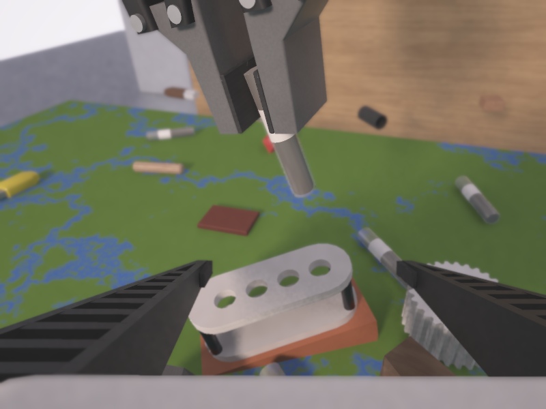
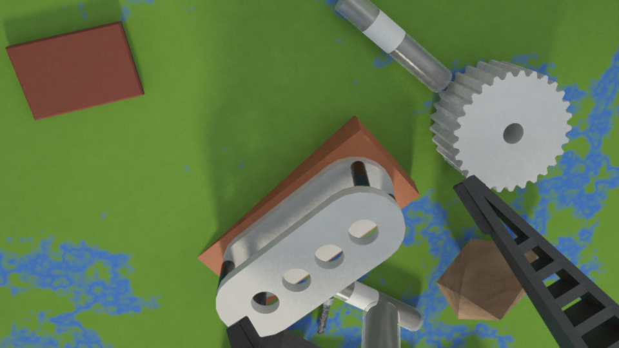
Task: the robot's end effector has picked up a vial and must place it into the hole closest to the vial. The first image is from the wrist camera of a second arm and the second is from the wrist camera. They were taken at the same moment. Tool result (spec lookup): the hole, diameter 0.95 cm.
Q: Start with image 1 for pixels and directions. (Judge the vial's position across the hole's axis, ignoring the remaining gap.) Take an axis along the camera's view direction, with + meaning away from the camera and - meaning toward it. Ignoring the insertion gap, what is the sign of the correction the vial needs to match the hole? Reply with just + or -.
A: -
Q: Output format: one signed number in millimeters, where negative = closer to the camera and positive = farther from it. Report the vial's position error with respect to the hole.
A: 2
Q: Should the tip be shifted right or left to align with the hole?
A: Left
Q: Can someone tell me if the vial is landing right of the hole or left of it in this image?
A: It's landing right of it.
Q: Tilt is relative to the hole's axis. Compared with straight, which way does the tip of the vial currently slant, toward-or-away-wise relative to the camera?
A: Toward the camera
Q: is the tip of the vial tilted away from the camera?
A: no
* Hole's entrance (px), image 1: (319, 267)
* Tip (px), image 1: (304, 191)
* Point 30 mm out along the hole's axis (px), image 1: (306, 212)
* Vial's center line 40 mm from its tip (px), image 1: (263, 85)
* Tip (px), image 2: (381, 313)
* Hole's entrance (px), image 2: (363, 232)
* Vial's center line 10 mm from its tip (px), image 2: (380, 342)
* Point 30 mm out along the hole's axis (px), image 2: (376, 296)
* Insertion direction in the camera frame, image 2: [-0.03, -0.46, 0.89]
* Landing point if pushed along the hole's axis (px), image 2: (363, 227)
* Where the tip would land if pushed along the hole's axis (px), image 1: (321, 264)
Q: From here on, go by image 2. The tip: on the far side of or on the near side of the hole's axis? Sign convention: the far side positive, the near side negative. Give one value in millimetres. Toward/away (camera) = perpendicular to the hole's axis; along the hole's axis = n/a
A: -2
